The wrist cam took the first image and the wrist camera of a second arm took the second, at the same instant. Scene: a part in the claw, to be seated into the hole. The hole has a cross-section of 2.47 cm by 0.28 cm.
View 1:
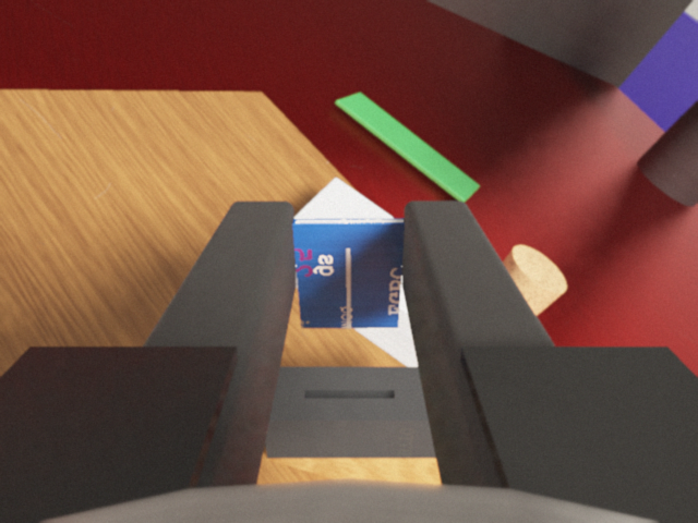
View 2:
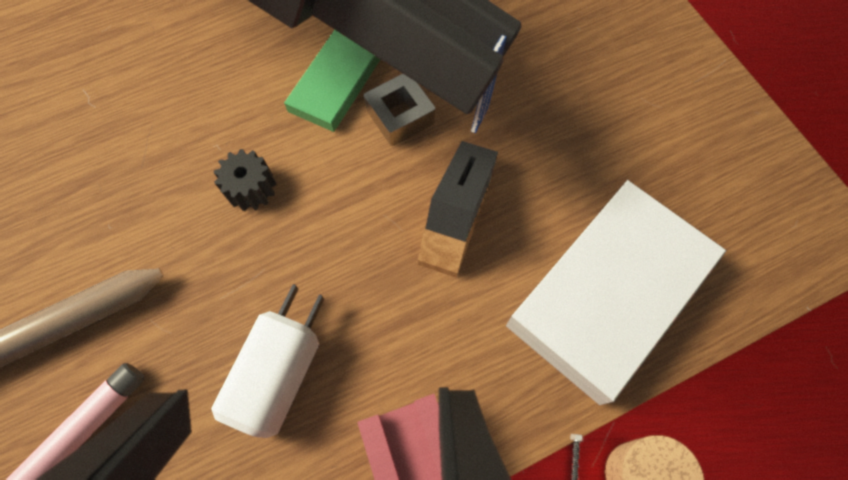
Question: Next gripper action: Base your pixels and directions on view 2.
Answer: It's lined up and straight, so push it straight in.
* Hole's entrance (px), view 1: (349, 394)
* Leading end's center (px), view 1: (349, 325)
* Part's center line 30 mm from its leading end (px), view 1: (348, 228)
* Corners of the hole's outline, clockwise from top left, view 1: (304, 390), (394, 390), (394, 398), (304, 398)
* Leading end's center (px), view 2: (480, 119)
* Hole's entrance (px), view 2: (467, 170)
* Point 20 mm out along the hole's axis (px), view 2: (476, 132)
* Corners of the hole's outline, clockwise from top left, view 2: (470, 156), (476, 157), (463, 186), (457, 184)
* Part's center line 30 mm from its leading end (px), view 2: (497, 51)
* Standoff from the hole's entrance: 26.5 mm
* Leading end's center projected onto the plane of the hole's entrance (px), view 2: (467, 170)
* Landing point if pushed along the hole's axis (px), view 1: (349, 394)
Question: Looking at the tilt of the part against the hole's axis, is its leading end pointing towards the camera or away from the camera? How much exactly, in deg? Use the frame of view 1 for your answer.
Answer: 0°
